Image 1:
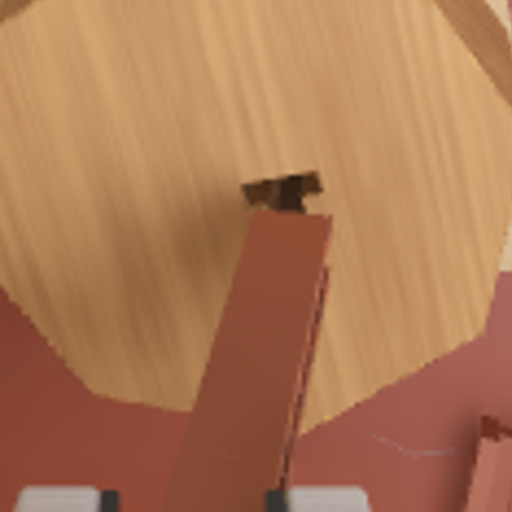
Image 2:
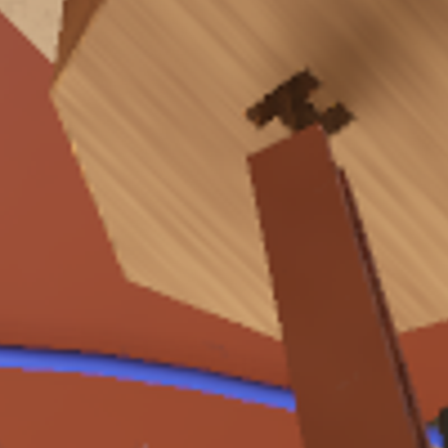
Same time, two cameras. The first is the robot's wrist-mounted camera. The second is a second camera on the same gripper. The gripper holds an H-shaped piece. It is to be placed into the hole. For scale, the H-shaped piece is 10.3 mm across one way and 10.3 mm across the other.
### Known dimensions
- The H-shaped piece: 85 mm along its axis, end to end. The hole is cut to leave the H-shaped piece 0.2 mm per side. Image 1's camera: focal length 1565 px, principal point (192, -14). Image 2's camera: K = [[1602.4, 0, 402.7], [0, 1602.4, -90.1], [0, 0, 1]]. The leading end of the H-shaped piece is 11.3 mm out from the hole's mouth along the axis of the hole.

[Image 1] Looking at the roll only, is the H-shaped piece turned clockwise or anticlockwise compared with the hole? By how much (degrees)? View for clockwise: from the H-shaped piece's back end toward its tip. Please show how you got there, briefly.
Across its tip, its midline runs from (254, 243) to (331, 250)
Matched to the hole, that would run from (255, 251) to (330, 242)
So it's rolled about 14° clockwise
Answer: 14° clockwise

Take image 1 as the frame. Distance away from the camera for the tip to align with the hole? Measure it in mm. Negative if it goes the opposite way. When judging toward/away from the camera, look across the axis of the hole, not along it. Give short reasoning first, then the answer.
Image 1: tip at (292, 246), hole at (287, 212)
Image 2: tip at (299, 170), hole at (299, 116)
Let g be the gap along the axis, d the offset away from image 1's camera, and s the offset to the right in image 1
s ≈ 1.2 mm
In image 1 it looks 4.4 mm out along the axis: 0.47 g + 0.88 d - 0.01 s = 4.4
In image 2 it looks 6.8 mm out along the axis: 0.51 g - 0.84 d + 0.2 s = 6.8
Solving: g = 11.2 mm, d = -1.0 mm
Answer: +1.0

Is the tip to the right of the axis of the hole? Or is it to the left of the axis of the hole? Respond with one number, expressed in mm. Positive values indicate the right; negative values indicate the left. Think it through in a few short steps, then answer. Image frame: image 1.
Tip at (292, 246), hole at (287, 212)
Gap along the axis ≈ 11.3 mm
Pushed straight in, it lands at (296, 207)
Its miss has a component of 8.4 px to the right
Scale that way ≈ 7.16 px/mm
Offset = 8.4 / 7.16 = 1.2 mm
Answer: +1.2

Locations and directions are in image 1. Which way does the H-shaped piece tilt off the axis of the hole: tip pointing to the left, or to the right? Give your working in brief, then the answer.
Tip at (292, 246)
50 mm back along its center line: (231, 488)
If it were straight, that would be at (267, 483)
The difference has a component of 35.4 px to the left
At about 9.68 px/mm, that's 35.4 / 9.68 = 3.7 mm
Its back end leans asin(3.7 / 50) = 4° that way, so its tip points to the right
Answer: right
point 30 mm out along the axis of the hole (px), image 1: (274, 327)
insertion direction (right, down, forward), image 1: [0.11, -0.33, 0.94]
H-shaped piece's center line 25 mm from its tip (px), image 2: (326, 276)
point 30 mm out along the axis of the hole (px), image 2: (316, 245)
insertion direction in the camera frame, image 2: [-0.13, -0.39, 0.91]
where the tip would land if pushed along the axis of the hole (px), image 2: (293, 125)

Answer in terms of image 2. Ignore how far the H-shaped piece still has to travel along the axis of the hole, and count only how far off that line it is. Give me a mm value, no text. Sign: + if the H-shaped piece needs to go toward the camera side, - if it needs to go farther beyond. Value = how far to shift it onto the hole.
1.2

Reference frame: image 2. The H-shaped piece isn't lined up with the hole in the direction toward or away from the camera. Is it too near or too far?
Too far
